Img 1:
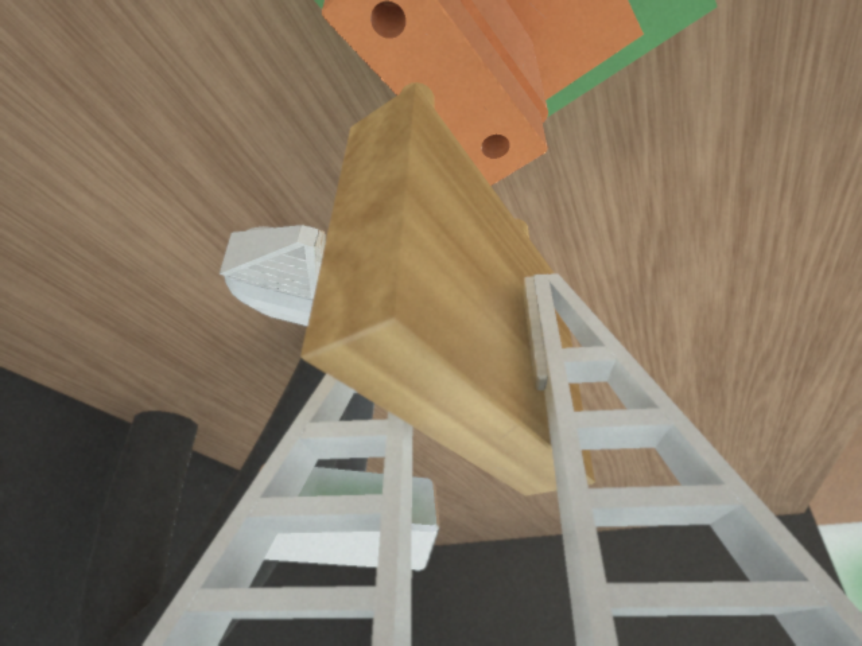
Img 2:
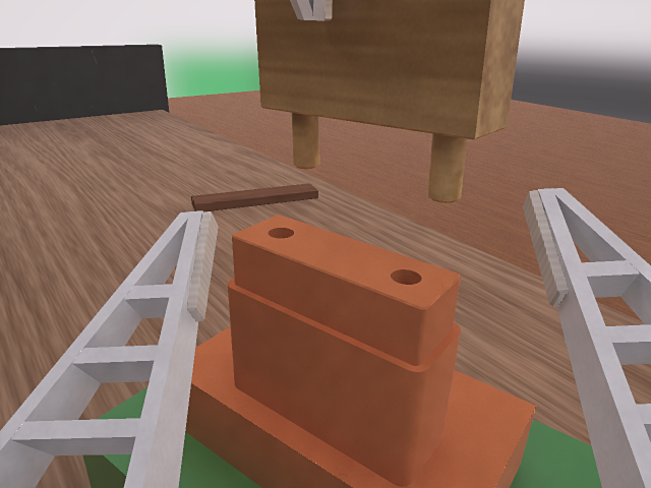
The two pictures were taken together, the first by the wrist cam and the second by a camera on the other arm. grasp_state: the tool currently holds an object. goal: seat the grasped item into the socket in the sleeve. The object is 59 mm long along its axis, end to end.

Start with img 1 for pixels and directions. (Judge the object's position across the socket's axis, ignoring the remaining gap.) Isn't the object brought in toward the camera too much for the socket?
No
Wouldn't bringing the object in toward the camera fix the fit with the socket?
Yes
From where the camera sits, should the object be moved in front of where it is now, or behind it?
in front
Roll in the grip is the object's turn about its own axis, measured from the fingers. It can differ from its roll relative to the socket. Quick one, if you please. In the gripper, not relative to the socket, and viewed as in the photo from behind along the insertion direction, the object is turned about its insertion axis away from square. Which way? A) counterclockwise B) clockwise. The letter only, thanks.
A
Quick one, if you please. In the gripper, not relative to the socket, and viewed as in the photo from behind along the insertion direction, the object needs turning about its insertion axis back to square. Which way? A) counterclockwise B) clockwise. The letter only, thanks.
B
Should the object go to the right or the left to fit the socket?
It should go to the left.
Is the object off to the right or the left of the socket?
It's off to the right.
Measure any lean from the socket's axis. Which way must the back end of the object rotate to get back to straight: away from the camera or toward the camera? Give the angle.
Away from the camera, 2°
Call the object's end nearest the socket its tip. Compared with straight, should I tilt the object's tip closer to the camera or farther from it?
Closer to the camera.
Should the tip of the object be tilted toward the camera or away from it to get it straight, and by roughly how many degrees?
Toward the camera, 2°
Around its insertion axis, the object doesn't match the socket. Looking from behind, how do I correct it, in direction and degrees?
Counter-clockwise by 5°
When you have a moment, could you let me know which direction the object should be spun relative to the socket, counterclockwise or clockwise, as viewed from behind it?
Counterclockwise
